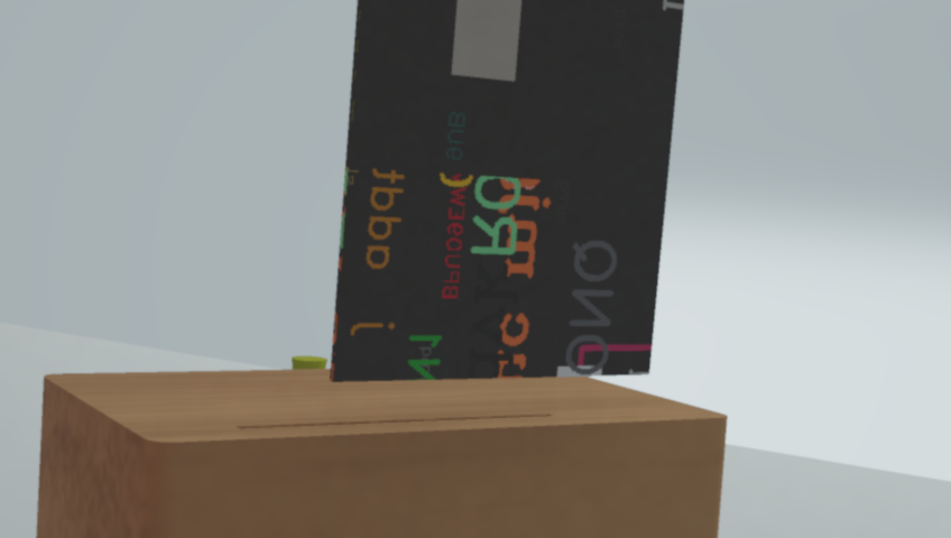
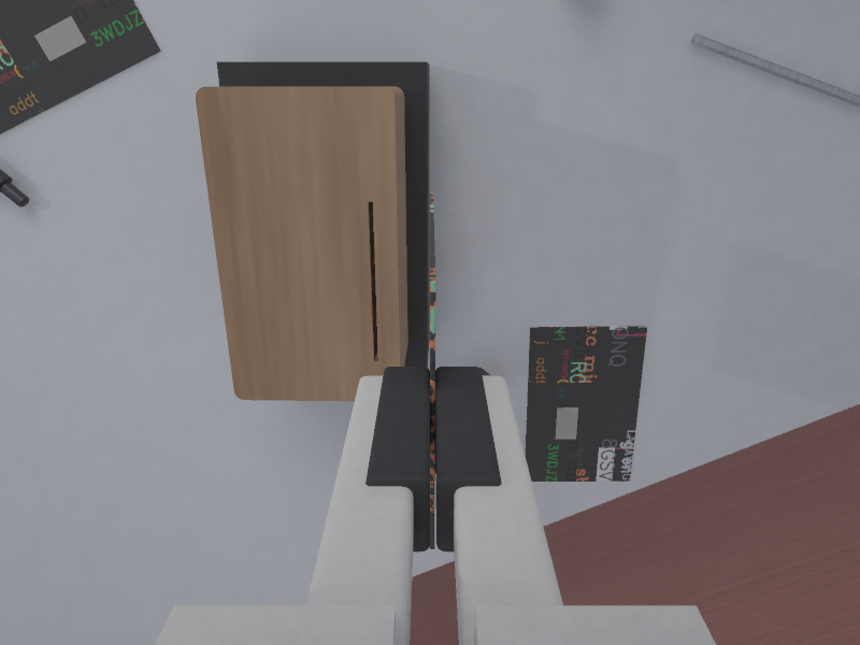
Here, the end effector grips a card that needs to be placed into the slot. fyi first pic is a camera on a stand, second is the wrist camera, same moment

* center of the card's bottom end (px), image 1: [500, 378]
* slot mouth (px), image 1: [404, 420]
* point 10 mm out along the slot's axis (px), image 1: [408, 356]
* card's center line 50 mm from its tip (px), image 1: [529, 29]
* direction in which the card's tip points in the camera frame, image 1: [-0.08, 0.99, 0.09]
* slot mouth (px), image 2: [373, 285]
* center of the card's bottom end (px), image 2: [431, 281]
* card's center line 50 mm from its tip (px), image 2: [432, 346]
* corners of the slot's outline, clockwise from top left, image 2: [368, 205], [372, 205], [378, 358], [374, 358]
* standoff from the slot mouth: 9.7 mm
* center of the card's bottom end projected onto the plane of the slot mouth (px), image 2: [432, 272]
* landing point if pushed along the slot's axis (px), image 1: [495, 444]
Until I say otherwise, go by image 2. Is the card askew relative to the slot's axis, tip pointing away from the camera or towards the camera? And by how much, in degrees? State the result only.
0 degrees
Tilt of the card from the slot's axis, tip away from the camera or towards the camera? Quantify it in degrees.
0 degrees
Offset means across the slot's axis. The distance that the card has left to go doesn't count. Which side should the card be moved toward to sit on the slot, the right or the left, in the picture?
left
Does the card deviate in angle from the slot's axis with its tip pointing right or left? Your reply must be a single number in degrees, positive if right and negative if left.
-1
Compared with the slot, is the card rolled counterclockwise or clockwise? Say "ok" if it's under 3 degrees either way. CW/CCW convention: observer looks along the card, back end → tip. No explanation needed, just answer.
ok
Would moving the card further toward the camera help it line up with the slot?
No
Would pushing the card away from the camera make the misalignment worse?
No
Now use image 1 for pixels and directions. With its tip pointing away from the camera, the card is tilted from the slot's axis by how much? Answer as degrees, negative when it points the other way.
1
